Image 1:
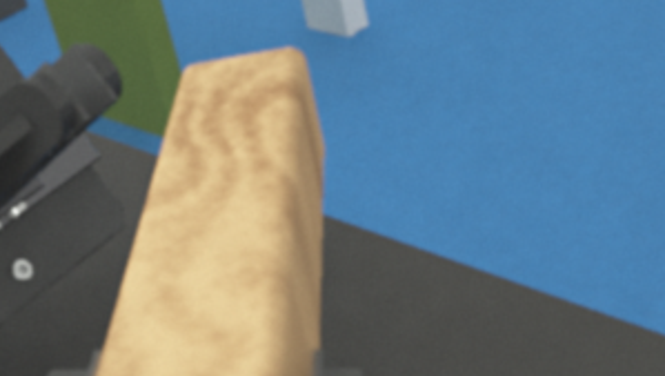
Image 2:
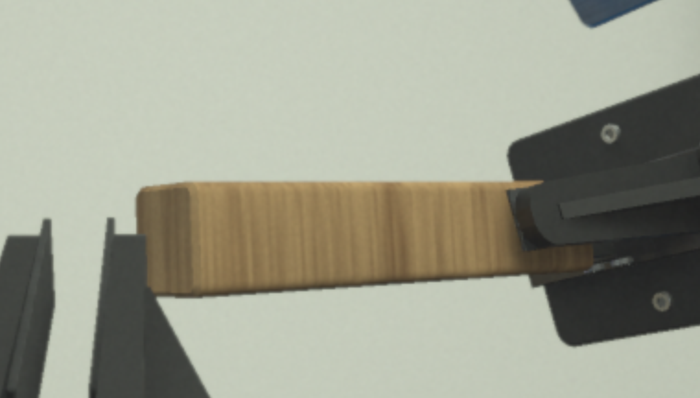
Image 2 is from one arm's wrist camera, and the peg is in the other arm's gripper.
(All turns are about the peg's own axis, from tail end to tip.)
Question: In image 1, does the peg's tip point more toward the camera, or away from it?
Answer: Away
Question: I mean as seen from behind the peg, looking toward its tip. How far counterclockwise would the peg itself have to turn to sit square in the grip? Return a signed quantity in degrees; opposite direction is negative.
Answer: -11
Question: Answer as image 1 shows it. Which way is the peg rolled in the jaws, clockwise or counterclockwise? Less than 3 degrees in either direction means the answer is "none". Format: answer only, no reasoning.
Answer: Counterclockwise
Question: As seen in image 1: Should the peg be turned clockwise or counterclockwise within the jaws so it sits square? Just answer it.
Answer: Clockwise
